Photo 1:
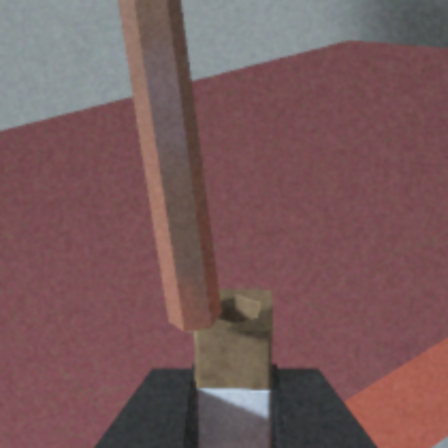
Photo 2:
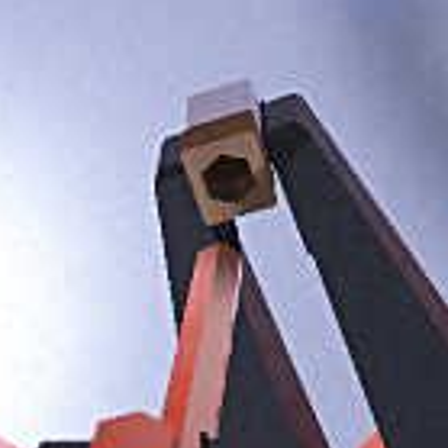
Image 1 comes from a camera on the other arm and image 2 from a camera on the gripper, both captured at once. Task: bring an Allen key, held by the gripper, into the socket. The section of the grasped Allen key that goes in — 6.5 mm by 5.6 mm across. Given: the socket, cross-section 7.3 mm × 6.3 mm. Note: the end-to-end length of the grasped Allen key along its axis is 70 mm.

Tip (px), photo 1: (195,319)
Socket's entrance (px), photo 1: (234,308)
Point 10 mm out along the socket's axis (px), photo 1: (234,240)
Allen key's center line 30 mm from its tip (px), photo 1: (160,76)
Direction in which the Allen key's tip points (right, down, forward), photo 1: [0.11, 0.93, 0.34]
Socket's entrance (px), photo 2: (229,179)
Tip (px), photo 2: (220,262)
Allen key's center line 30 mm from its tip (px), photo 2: (194,399)
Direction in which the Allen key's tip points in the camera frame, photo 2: [0.18, -0.40, 0.90]
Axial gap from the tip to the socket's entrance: 4 mm
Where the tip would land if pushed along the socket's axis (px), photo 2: (220,250)
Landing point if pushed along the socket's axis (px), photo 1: (196,346)
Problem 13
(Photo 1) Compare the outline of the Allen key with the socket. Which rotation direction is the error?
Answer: Clockwise
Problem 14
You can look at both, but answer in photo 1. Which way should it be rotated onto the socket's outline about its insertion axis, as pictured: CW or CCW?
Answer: CCW
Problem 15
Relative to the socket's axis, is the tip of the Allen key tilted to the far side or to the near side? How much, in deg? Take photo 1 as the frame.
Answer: Far side, 1°
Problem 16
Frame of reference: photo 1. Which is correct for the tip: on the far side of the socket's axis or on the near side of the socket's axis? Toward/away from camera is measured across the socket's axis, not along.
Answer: Near side
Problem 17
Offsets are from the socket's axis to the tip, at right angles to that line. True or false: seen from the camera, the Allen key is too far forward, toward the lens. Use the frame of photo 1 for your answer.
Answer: True
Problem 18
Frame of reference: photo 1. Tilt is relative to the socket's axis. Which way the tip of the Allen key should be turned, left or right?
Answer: It should be turned to the left.
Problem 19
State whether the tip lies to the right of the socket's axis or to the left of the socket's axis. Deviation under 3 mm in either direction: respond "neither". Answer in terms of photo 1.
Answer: Left
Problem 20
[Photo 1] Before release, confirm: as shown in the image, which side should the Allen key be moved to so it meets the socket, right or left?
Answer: Right
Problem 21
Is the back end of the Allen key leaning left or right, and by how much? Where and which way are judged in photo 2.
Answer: Left, 5°
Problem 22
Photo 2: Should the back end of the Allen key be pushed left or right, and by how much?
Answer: Right, 5°
